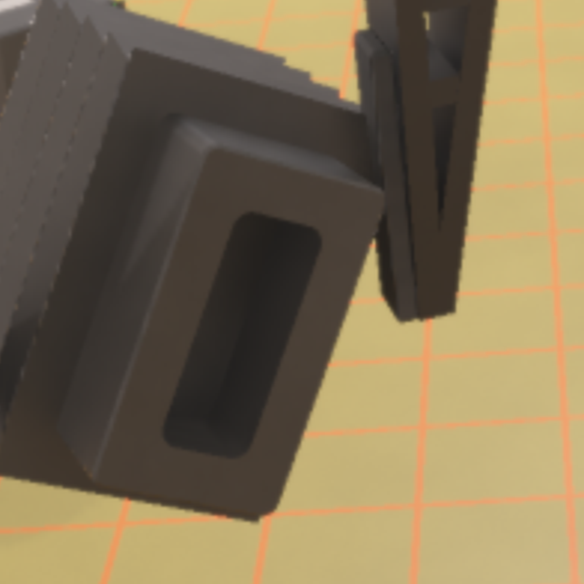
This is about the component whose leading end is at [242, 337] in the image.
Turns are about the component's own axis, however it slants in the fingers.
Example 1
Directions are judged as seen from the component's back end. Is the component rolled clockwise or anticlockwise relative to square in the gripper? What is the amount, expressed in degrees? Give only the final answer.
Anticlockwise, 29 degrees

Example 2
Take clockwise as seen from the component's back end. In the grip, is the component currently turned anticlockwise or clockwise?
Anticlockwise

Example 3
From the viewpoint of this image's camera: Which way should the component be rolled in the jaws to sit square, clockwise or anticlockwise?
Anticlockwise

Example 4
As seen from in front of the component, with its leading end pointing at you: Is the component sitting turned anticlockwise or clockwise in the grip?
Clockwise
